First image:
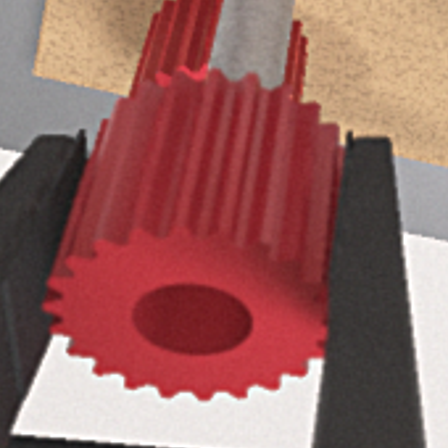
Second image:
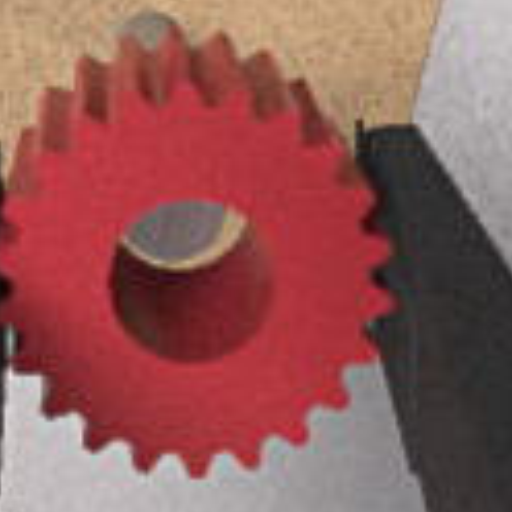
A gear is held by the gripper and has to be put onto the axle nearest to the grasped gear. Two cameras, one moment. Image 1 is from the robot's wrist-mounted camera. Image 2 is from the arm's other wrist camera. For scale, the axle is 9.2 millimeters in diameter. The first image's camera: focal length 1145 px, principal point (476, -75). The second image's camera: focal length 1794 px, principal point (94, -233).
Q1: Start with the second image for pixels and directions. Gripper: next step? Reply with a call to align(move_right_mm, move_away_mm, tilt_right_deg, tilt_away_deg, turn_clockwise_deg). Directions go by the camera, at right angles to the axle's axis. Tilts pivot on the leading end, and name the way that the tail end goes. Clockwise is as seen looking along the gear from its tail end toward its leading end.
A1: align(-0.8, 0.8, 0, 0, 0)

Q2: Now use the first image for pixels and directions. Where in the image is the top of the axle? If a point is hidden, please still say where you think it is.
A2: (230, 153)

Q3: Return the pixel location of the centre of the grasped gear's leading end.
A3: (224, 160)

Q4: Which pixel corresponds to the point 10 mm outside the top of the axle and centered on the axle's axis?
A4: (216, 223)

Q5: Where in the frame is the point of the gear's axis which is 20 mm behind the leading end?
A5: (194, 310)

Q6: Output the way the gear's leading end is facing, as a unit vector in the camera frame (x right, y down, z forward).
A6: [-0.03, -0.59, 0.81]

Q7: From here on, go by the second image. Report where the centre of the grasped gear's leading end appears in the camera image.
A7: (179, 197)

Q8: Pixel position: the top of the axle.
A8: (171, 207)

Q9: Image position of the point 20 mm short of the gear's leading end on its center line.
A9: (190, 276)

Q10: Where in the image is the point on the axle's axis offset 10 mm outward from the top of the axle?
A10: (175, 245)

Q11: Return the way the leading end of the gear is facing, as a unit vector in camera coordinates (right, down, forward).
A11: [0.01, -0.05, 1.00]

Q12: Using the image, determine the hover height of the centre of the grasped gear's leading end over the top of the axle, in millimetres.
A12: 0.1 mm

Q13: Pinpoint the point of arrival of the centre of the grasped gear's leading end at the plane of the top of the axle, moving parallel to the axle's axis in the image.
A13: (179, 196)

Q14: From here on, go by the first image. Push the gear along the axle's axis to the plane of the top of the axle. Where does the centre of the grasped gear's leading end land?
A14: (224, 159)
